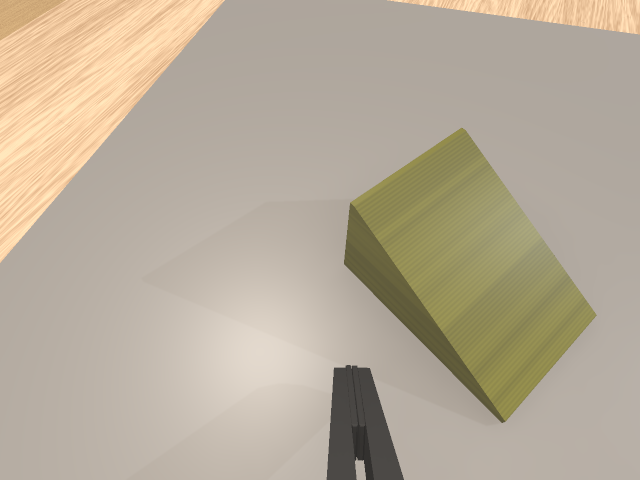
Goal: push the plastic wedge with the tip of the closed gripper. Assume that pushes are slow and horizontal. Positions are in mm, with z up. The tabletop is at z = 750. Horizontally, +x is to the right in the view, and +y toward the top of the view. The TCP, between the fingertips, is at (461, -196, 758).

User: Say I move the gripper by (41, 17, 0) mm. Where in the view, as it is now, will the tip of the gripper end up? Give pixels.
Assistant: (463, 329)

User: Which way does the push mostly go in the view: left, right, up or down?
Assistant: right

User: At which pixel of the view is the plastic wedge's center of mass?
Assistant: (450, 253)

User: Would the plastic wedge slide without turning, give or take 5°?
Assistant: No
